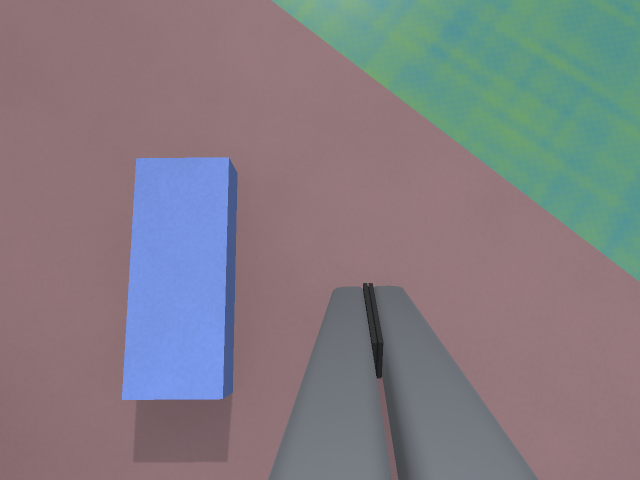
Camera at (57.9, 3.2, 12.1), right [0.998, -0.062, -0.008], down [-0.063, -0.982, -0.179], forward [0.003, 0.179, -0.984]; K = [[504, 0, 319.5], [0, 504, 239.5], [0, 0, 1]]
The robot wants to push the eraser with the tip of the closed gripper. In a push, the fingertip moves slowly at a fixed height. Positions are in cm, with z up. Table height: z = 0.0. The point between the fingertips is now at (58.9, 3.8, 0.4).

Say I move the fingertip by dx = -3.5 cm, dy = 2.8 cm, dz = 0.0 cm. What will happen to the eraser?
It slides, and turns counterclockwise by about 25° (seen from above).

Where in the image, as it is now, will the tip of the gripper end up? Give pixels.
(212, 193)

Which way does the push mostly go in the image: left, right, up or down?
left

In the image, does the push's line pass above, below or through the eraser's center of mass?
Above it

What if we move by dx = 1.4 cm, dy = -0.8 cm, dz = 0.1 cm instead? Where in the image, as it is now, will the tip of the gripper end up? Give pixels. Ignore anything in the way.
(431, 331)
